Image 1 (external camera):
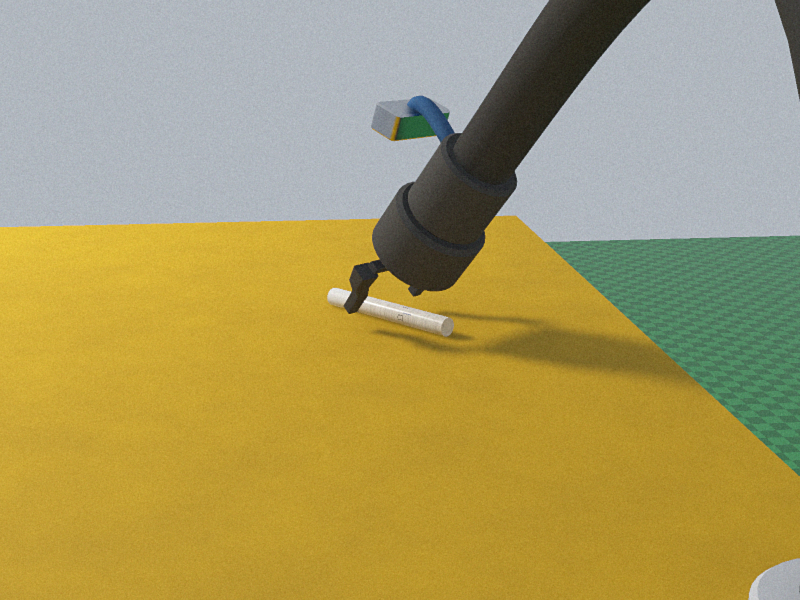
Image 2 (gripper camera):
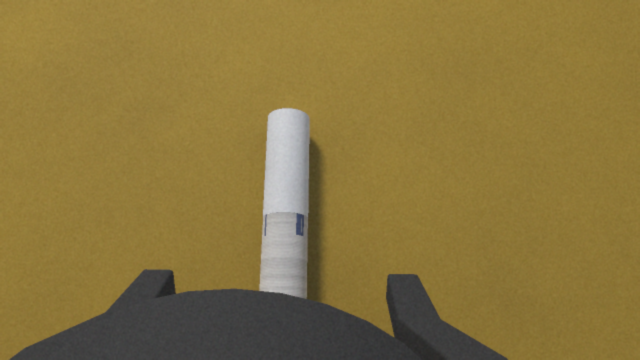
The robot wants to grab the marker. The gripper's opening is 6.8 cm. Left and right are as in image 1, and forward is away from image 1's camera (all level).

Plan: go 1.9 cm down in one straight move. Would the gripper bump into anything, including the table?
Yes
